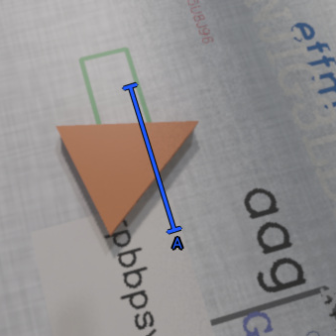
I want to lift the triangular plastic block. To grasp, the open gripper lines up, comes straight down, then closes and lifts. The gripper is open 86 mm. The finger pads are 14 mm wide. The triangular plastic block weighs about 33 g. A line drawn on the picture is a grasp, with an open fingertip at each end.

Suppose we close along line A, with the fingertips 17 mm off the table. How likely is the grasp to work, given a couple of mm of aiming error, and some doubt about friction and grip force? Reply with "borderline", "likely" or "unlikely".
unlikely
